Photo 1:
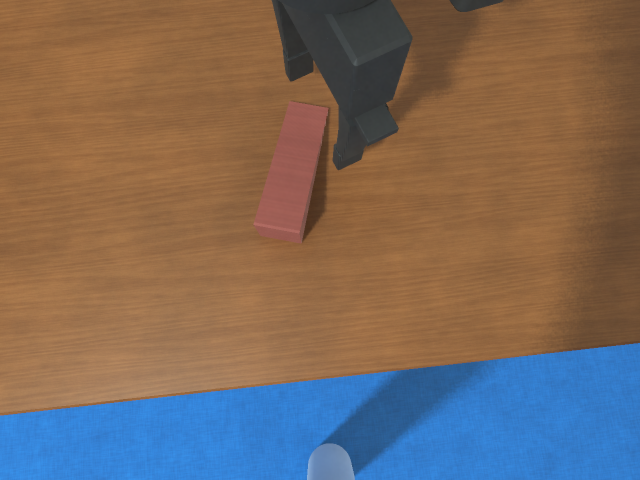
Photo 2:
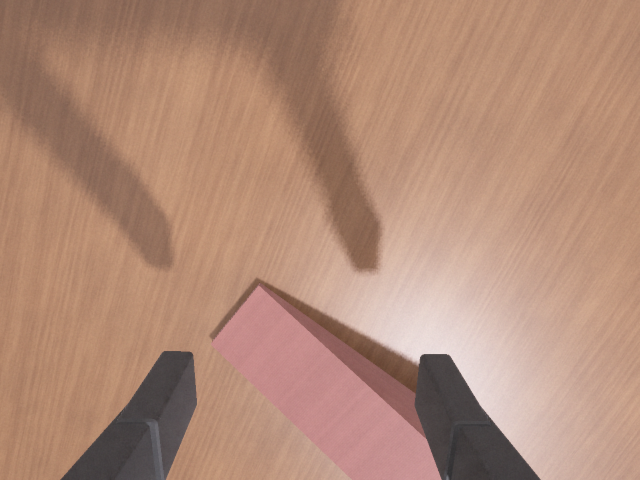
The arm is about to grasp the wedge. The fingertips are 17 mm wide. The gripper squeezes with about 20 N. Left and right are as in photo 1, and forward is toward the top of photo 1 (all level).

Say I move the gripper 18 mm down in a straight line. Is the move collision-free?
Yes
